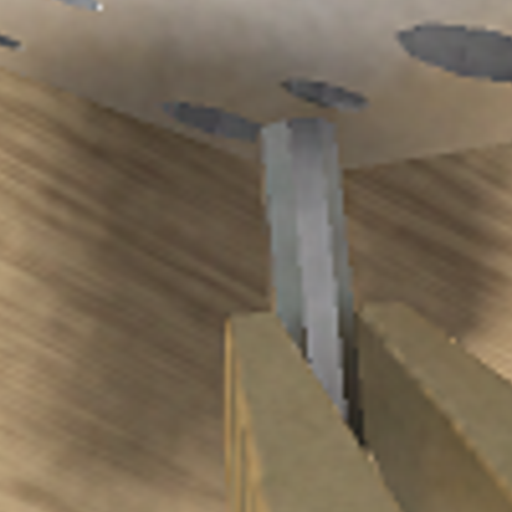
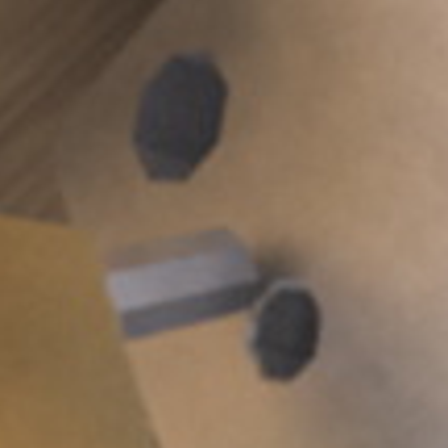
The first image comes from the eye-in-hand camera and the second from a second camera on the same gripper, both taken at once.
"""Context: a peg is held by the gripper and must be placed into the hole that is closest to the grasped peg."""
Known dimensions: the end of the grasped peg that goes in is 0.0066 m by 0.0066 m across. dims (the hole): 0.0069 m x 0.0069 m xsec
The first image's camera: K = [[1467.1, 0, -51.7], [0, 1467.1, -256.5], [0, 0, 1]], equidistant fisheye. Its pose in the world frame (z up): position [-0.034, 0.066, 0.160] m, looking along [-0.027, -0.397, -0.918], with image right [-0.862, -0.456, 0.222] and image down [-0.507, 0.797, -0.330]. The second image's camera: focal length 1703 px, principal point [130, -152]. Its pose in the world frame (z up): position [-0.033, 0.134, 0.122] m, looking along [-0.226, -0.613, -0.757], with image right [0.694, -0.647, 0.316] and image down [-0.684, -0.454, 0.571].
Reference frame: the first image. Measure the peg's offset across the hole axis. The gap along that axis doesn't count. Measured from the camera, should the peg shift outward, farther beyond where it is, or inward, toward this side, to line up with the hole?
Inward
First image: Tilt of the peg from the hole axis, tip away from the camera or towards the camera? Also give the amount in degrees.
Away, 6 degrees
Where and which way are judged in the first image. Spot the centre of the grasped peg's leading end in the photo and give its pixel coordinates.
[295, 130]
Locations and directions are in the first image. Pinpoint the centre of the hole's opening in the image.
[325, 95]
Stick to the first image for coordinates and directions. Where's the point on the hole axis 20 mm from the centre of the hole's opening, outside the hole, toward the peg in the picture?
[260, 320]
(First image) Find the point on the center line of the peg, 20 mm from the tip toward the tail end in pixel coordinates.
[315, 351]
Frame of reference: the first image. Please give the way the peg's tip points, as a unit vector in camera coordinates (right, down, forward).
[0.00, -0.83, 0.55]
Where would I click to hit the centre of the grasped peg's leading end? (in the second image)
[227, 271]
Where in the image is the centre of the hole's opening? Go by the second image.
[283, 331]
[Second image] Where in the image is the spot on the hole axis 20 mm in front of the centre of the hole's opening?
[89, 276]
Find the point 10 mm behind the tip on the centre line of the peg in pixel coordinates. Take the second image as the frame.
[129, 293]
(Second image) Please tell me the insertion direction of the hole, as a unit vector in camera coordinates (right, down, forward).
[0.74, 0.35, 0.57]
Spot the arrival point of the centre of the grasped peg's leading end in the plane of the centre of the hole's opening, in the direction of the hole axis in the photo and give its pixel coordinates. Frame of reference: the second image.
[247, 277]
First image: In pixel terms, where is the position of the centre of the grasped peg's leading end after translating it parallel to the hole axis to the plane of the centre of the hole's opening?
[302, 106]
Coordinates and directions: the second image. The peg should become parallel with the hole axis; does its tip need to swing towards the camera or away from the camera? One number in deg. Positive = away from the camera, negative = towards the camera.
-1
